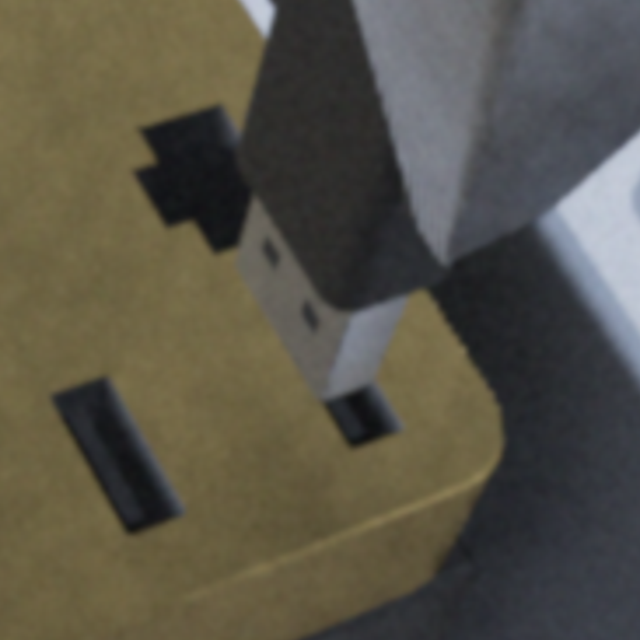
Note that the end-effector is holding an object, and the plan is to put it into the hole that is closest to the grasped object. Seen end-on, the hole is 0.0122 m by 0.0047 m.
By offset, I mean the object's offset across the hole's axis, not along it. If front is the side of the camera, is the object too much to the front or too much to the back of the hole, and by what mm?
Too much to the front, 4.0 mm.
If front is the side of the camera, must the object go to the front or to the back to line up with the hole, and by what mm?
To the back, 4.0 mm.
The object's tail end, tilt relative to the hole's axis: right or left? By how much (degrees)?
0.0°
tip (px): (303, 323)
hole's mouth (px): (337, 373)
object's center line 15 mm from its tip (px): (350, 186)
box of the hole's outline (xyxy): [269, 297, 406, 451]
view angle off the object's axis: 36.1°
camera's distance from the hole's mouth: 15.9 cm
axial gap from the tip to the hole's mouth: 9.6 mm
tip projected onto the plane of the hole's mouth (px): (276, 399)
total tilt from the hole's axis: 0.0°
